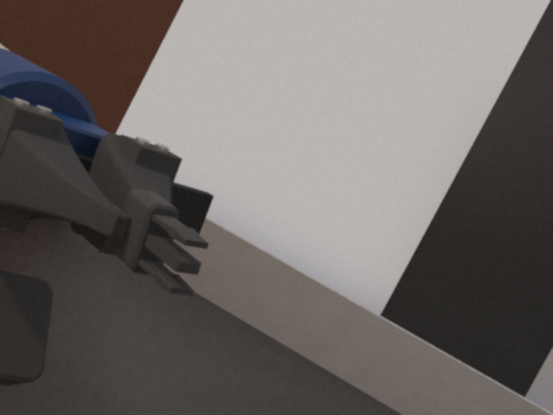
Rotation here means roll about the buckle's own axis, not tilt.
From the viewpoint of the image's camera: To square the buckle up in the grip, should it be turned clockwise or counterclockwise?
clockwise
